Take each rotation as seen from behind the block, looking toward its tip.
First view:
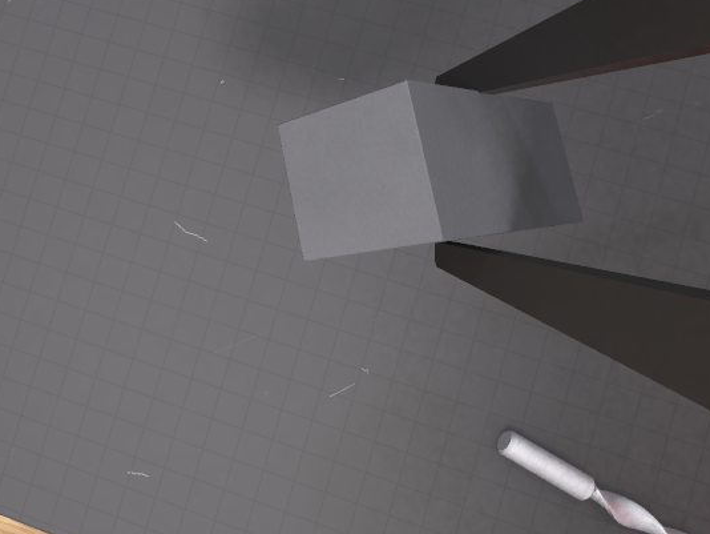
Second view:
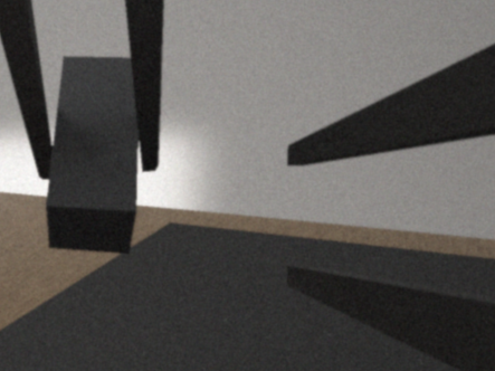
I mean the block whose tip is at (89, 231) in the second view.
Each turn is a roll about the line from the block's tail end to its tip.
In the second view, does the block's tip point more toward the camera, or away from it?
Toward
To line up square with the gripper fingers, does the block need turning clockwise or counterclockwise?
Clockwise
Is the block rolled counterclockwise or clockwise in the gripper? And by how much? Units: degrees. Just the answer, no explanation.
Counterclockwise, 12.9 degrees
